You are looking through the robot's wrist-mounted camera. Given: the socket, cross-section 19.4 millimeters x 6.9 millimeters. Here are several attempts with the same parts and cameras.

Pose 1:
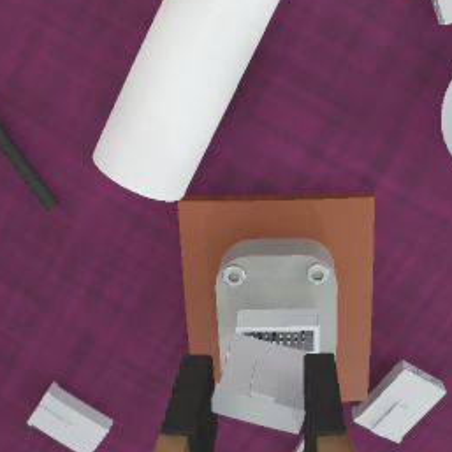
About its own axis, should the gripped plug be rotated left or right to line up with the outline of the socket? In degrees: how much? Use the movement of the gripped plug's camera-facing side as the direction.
left, 17°

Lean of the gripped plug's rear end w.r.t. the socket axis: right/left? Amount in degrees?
left, 2°

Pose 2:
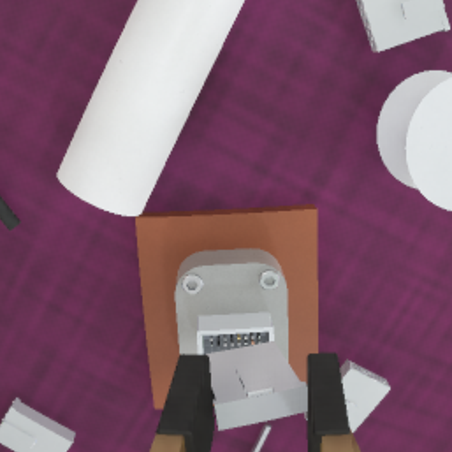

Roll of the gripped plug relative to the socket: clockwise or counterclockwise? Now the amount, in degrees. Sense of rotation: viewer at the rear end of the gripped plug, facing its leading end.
counterclockwise, 4°

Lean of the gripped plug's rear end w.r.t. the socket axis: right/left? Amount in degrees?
right, 9°

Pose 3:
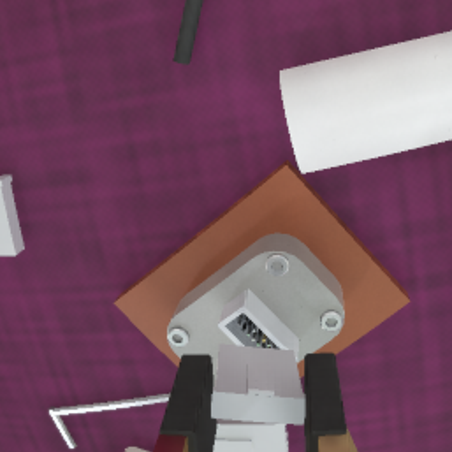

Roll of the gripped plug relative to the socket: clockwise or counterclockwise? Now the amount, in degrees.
counterclockwise, 42°

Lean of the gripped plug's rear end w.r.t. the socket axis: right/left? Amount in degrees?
right, 6°

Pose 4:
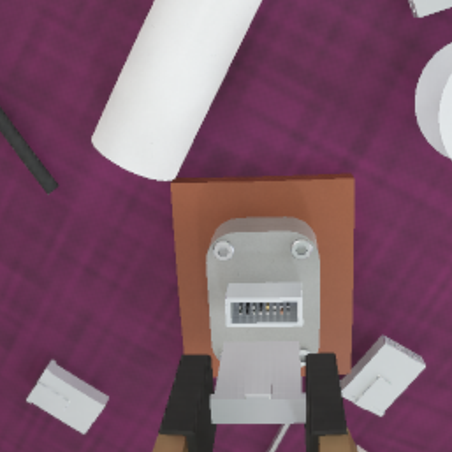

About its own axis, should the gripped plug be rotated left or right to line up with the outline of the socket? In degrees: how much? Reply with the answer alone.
0°

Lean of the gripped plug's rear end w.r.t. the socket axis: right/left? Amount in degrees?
0°

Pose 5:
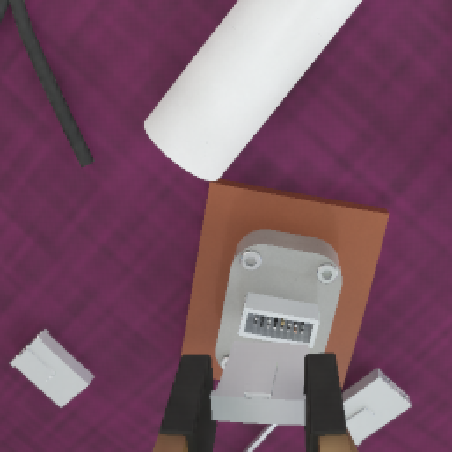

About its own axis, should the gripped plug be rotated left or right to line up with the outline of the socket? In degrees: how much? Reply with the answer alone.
right, 12°

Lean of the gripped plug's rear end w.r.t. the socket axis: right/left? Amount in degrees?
left, 4°

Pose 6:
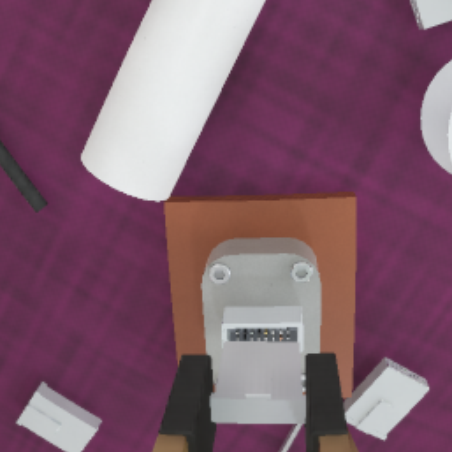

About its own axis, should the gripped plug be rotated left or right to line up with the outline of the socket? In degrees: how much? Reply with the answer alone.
left, 2°

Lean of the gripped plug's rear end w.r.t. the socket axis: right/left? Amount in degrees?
0°

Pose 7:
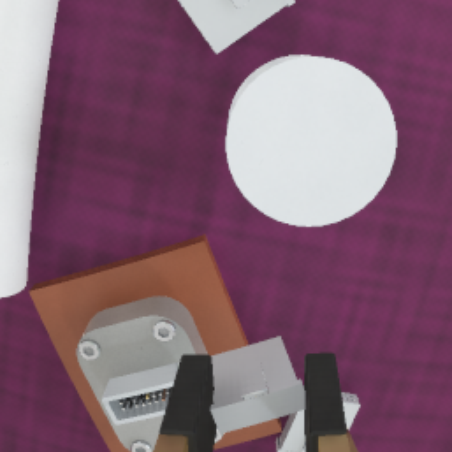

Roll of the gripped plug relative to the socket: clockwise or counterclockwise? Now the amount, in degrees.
clockwise, 3°

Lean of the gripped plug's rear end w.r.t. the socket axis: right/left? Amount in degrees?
right, 4°

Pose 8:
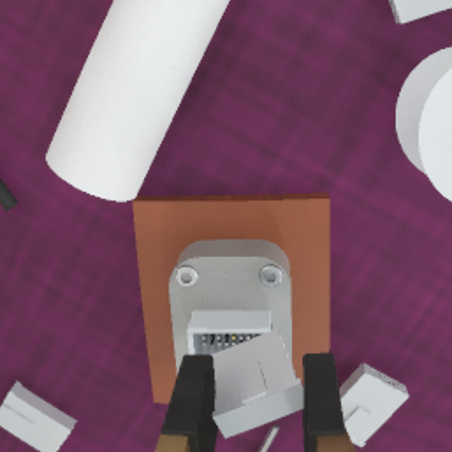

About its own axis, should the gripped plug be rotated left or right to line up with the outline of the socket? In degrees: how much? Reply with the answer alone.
right, 20°

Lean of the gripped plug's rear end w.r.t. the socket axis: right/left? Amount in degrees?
right, 10°
